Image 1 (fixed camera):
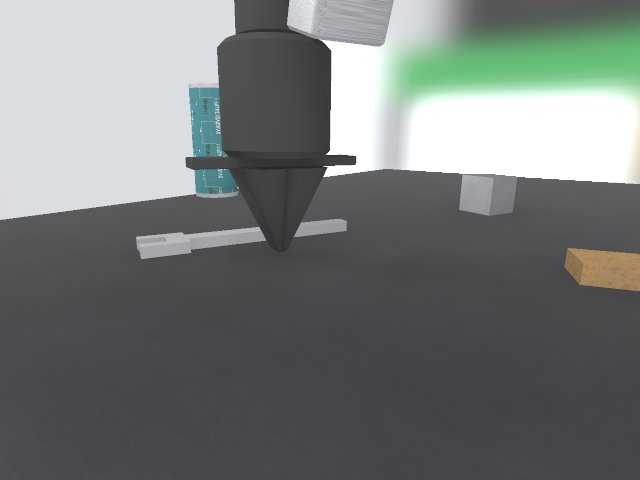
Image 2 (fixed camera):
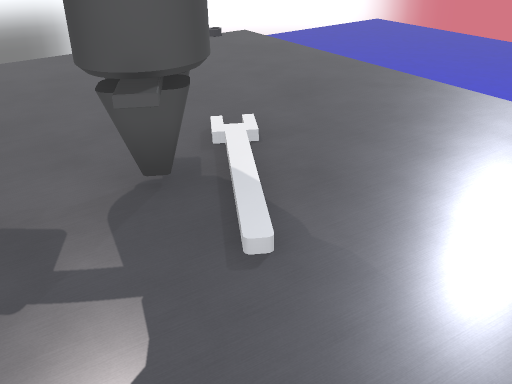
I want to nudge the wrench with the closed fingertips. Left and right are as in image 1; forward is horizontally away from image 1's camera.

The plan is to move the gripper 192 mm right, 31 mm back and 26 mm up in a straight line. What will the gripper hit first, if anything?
Nothing
